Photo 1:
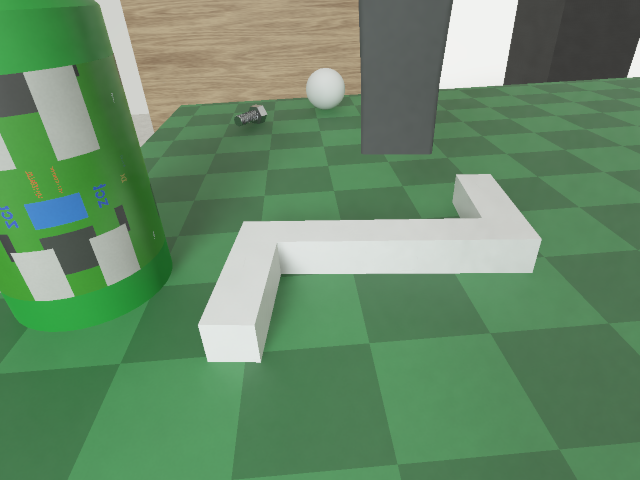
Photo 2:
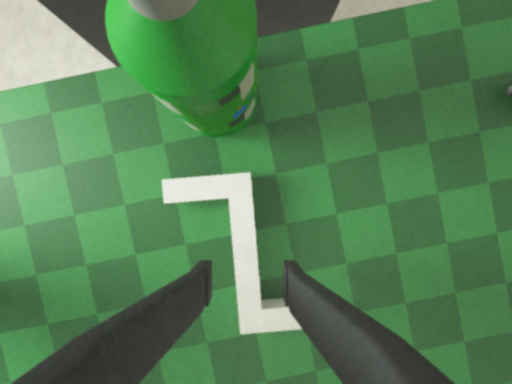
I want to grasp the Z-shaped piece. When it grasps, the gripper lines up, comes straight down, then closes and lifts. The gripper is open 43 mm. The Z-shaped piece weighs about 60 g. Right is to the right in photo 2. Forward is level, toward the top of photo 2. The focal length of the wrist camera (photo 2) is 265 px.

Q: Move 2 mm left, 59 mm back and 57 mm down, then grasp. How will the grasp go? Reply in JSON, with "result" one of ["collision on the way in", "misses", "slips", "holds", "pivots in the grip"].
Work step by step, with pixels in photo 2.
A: Open fingertips: (221, 323) and (273, 323)
Their height above the table: 2 mm
Way in: a finger hits the Z-shaped piece at (276, 318).
Answer: {"result": "collision on the way in"}

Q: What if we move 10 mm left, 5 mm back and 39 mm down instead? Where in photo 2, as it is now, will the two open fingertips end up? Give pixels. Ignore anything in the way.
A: (207, 266) and (263, 266)

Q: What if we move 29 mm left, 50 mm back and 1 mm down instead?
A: (166, 357) and (235, 357)

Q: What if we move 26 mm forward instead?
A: (211, 236) and (282, 236)

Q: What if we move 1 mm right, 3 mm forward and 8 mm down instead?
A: (216, 268) and (283, 268)

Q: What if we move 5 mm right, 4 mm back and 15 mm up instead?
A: (216, 294) and (293, 294)

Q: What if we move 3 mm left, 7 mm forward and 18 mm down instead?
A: (211, 258) and (275, 258)

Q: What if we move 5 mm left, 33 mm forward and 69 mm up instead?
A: (162, 256) and (287, 256)

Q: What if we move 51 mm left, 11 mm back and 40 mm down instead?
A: (154, 273) and (210, 273)
